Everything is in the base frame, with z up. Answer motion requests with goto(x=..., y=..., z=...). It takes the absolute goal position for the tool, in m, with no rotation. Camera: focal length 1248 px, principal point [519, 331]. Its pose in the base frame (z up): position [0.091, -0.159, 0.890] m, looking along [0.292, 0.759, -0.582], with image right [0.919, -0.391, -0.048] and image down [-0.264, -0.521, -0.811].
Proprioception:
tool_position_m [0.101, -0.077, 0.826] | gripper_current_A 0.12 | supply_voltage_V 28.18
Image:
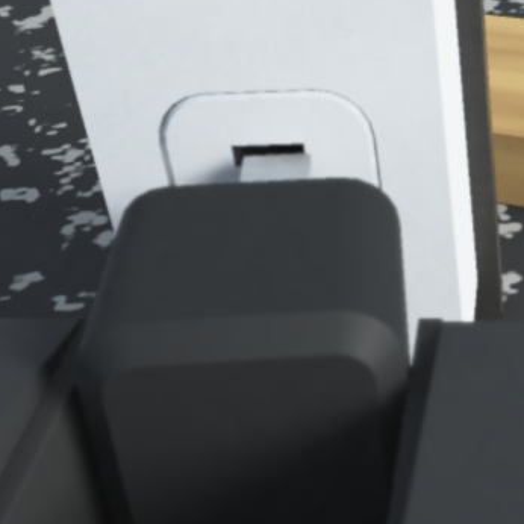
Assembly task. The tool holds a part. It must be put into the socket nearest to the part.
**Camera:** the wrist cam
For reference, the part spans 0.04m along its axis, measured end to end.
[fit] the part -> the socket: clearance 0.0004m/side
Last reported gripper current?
0.12 A
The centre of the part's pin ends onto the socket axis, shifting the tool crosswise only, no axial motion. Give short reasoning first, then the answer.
Now at [0.101, -0.077, 0.826]
Move by [-0.001, 0.000, 0.000]
x: 0.101 - 0.001 = 0.100
y: -0.077 + 0.000 = -0.077
z: 0.826 + 0.000 = 0.826
So: goto(x=0.100, y=-0.077, z=0.826)
